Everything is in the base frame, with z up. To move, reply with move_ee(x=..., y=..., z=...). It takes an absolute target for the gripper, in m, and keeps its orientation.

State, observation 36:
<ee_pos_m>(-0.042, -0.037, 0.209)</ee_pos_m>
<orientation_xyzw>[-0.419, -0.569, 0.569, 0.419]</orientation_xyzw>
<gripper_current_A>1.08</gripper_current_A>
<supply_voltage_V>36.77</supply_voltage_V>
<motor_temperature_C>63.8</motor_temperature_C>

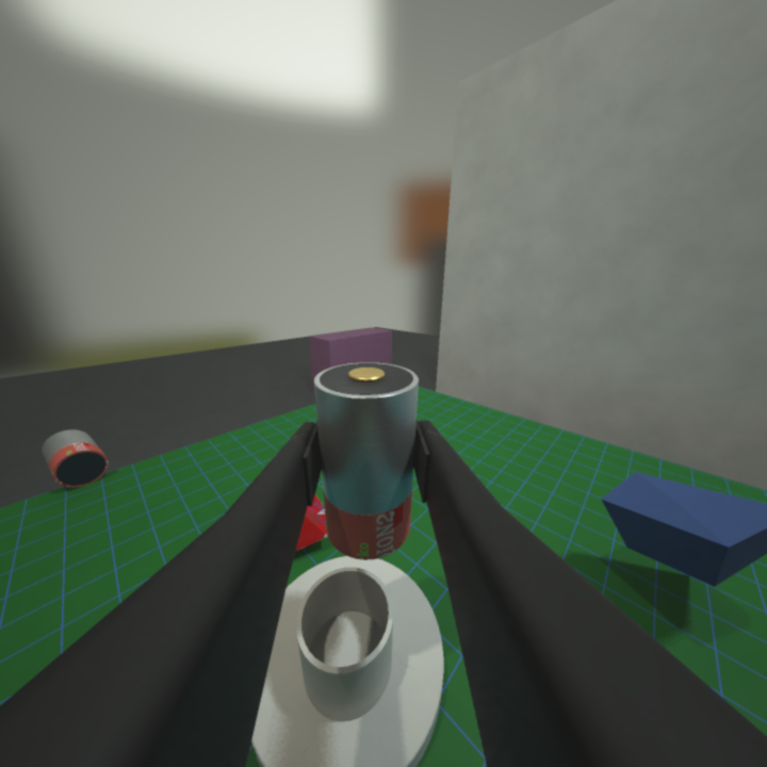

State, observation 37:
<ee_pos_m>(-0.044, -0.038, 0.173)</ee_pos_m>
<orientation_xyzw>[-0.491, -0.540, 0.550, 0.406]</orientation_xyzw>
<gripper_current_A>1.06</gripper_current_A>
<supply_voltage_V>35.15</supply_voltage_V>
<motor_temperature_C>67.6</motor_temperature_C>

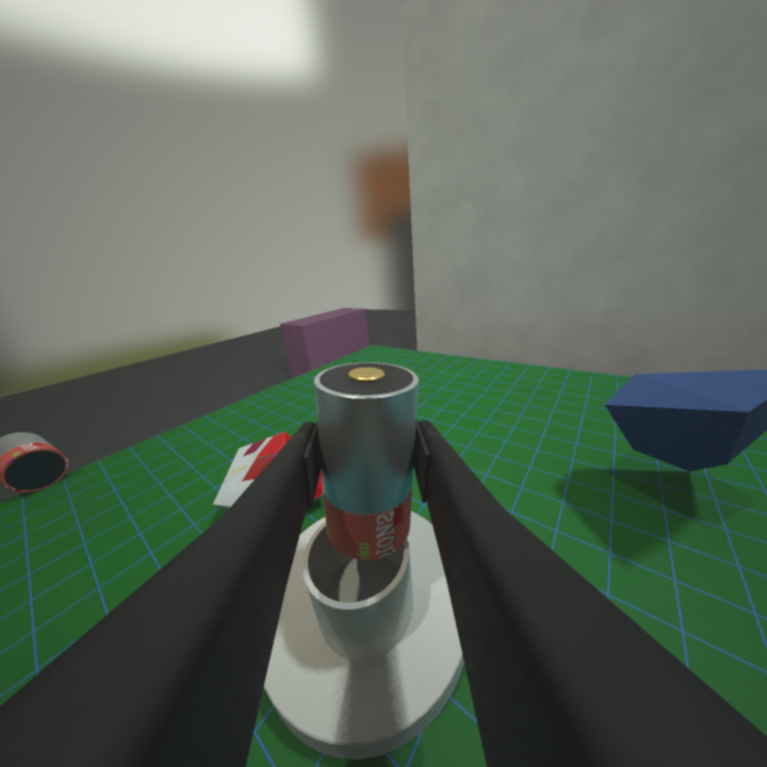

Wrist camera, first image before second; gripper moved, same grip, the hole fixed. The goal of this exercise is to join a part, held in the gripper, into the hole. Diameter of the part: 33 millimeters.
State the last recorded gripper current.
1.06 A
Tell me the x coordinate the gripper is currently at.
-0.044 m
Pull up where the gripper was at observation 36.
(-0.042, -0.037, 0.209)
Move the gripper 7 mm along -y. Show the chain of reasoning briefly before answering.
Now at (-0.044, -0.038, 0.173)
Move by (0.000, -0.007, 0.000)
x: -0.044 + 0.000 = -0.044
y: -0.038 - 0.007 = -0.045
z: 0.173 + 0.000 = 0.173
So: move_ee(x=-0.044, y=-0.045, z=0.173)
